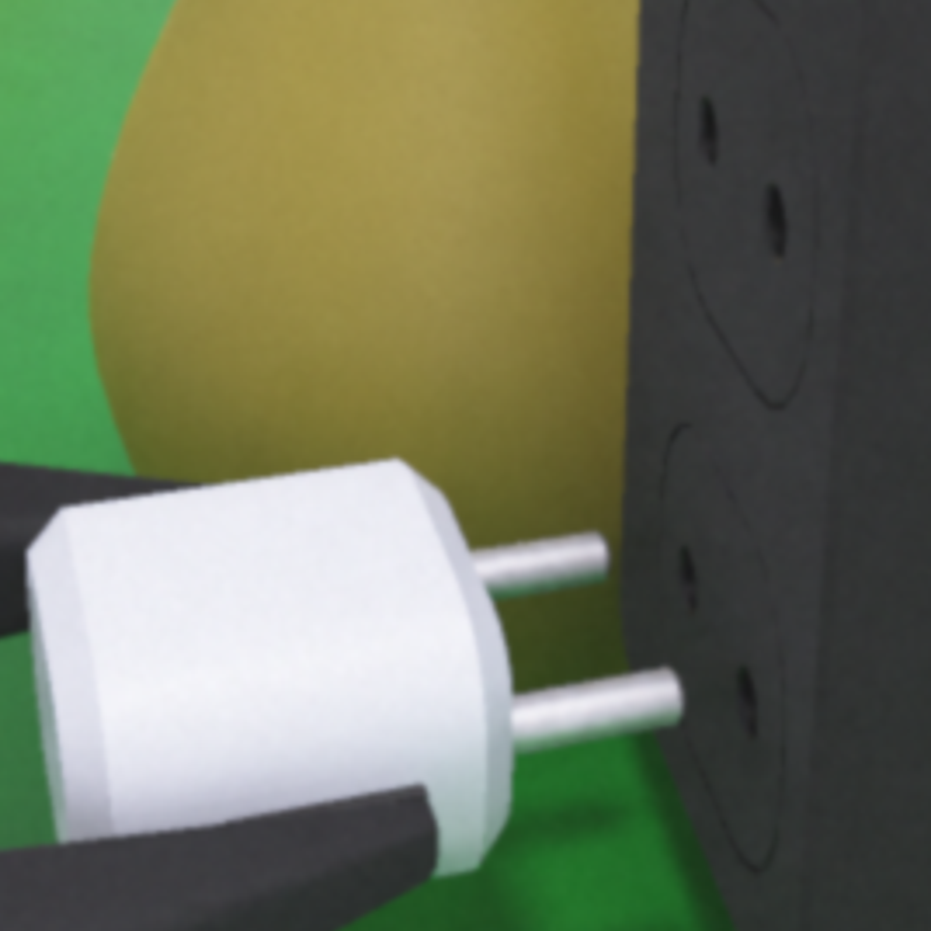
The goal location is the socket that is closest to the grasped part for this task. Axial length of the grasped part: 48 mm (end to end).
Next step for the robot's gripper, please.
Tilt the grasped part's rear end 3 degrees toward the top of the picture and 4 degrees further from the camera, pivoting on its tip. Twist it 5 degrees anticlockwise, as seen from its rear end. Shift the grasped part 2.1 mm toward the bottom of the picture and 3.2 mm further from the camera. Then slide it straight in.
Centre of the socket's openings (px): x=716, y=639
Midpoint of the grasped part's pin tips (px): x=639, y=622
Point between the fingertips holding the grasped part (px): x=374, y=668
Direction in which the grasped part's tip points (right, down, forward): [0.94, -0.09, 0.33]
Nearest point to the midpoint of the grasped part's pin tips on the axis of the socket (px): x=633, y=649
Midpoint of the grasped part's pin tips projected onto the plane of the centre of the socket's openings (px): x=722, y=613
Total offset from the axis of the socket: 3.8 mm
